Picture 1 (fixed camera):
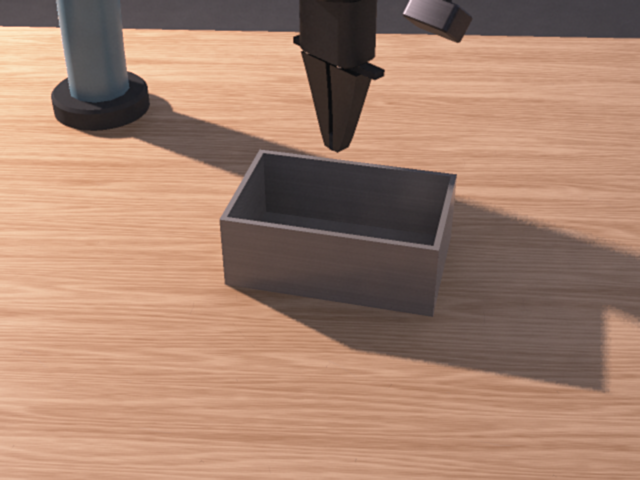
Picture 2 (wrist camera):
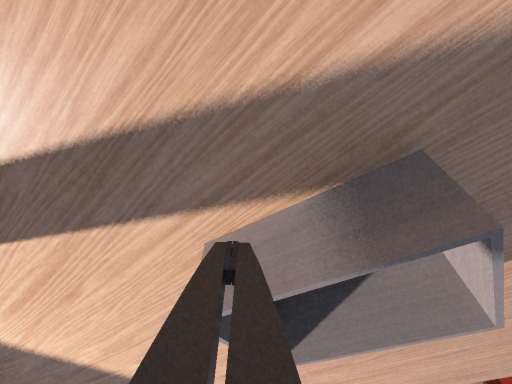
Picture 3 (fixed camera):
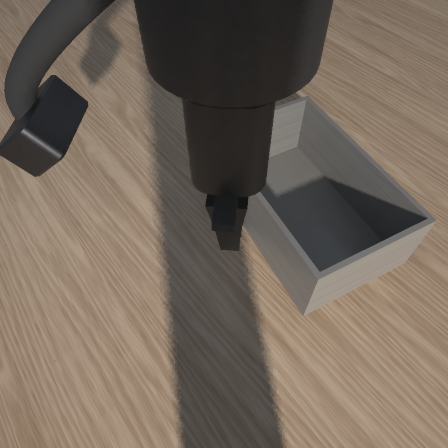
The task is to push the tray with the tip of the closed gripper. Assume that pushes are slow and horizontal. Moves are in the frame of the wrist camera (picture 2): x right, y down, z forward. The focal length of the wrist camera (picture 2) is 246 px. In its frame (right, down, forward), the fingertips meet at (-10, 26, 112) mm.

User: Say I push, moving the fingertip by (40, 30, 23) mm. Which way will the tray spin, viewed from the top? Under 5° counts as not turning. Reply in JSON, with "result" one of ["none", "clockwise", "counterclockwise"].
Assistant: {"result": "none"}

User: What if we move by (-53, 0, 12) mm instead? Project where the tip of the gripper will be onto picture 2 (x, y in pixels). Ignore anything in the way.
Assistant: (131, 243)

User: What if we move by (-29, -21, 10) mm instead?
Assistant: (176, 203)

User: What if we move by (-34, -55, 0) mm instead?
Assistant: (158, 129)

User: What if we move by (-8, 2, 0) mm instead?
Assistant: (216, 253)

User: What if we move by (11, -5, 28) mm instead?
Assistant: (257, 229)

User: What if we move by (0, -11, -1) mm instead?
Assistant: (233, 225)

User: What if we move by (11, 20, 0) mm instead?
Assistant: (256, 291)
